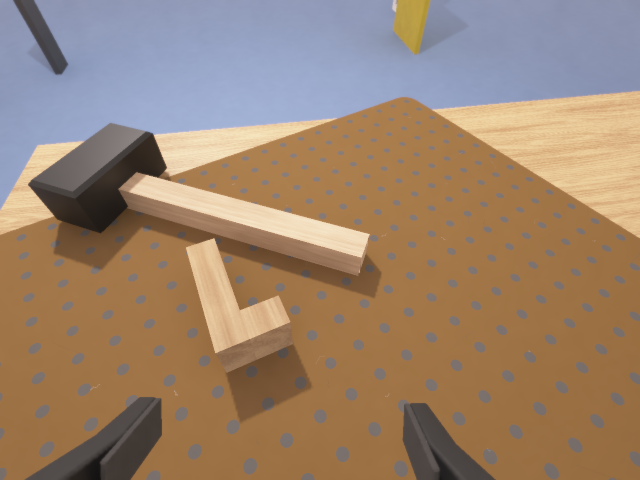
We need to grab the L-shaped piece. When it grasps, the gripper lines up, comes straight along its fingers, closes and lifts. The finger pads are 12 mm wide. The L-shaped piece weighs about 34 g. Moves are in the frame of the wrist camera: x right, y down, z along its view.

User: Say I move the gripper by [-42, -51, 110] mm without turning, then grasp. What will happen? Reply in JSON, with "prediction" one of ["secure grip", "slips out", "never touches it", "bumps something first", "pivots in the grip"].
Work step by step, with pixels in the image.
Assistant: Open fingertips: [176, 243] and [292, 245]
Their height above the table: 40 mm
Way in: clear.
Between the pads: nothing. They close 8 mm to the side of it.
Answer: {"prediction": "never touches it"}

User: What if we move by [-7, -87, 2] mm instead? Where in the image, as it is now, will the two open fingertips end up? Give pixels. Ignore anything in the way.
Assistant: [143, 128] and [380, 133]

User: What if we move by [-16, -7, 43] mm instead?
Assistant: [171, 347] and [340, 351]

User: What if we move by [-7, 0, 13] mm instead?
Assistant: [160, 395] and [373, 400]

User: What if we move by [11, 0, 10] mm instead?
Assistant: [210, 400] and [431, 405]
